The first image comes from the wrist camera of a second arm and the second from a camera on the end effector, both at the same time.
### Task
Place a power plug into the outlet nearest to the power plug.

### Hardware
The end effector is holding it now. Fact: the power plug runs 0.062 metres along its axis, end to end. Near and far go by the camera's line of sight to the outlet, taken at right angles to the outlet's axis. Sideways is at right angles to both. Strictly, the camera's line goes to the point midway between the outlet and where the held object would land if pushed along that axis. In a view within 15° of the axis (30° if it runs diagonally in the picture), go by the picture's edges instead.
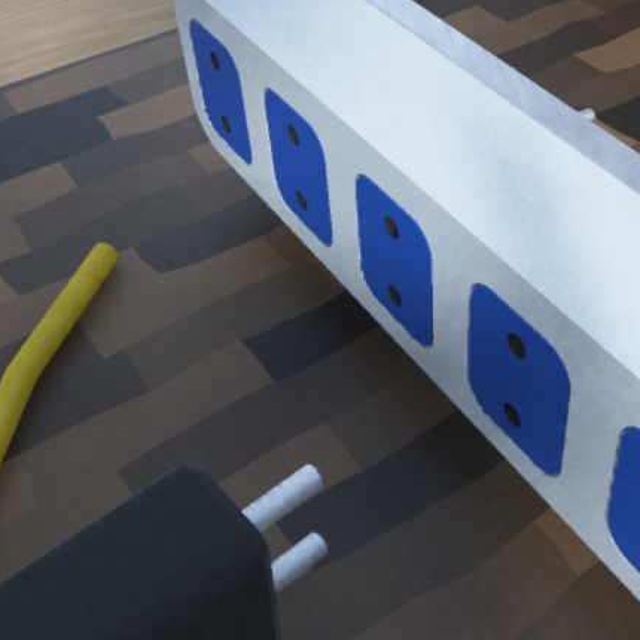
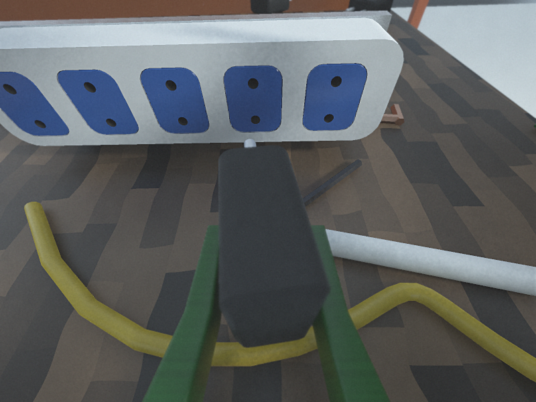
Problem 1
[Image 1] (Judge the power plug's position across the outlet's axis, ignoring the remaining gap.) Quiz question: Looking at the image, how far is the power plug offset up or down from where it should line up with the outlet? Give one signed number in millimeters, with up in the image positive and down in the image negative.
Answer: -1.7 mm
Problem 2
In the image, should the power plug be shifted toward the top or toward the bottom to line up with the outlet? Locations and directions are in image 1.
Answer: Toward the top
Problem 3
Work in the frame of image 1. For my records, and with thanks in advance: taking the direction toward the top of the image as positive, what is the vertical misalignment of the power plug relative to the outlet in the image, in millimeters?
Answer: -1.7 mm
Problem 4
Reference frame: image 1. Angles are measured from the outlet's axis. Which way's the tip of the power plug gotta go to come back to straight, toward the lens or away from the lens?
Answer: Toward
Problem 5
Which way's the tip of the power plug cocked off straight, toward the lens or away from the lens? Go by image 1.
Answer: Away
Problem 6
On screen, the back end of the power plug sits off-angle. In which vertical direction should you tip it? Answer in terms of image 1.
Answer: Up
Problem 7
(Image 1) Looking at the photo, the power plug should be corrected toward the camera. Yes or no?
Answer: Yes
